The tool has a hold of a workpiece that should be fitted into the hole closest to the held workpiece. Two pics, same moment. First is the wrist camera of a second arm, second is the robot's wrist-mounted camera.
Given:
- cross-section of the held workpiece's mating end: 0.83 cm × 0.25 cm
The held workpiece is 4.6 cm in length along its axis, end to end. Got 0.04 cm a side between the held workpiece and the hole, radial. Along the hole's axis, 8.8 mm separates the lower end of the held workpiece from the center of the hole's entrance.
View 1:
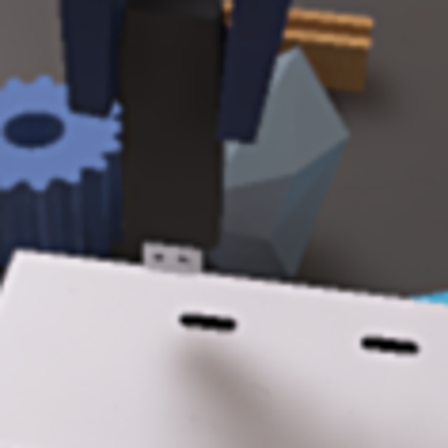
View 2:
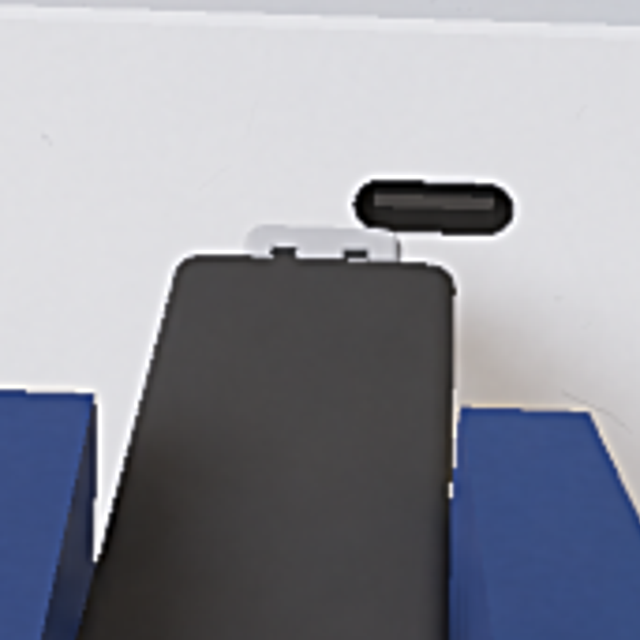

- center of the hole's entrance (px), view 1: (207, 322)
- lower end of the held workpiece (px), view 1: (172, 268)
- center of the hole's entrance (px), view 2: (433, 207)
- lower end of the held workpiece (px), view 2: (323, 246)
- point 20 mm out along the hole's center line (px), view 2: (426, 374)
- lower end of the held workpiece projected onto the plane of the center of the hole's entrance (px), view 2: (332, 181)
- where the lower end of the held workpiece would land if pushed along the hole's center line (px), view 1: (172, 311)
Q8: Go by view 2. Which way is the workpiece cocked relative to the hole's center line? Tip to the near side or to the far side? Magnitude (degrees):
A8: near side, 1.3°
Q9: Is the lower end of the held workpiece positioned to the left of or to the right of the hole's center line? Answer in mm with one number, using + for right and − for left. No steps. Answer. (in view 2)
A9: -5.7
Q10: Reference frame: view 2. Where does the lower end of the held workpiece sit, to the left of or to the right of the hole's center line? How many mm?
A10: left, 5.7 mm
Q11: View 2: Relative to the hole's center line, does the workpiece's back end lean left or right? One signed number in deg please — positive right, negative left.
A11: 0.0
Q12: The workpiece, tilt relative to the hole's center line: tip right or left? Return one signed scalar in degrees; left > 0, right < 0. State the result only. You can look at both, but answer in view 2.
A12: 0.0
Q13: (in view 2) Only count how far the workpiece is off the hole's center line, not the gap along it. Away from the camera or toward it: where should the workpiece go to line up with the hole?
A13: Away from it
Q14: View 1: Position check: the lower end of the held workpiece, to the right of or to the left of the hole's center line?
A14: left
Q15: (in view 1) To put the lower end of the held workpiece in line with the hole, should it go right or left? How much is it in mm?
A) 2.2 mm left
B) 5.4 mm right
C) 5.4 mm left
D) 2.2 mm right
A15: B
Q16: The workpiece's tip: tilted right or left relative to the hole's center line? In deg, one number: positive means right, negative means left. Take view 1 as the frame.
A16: +0.3
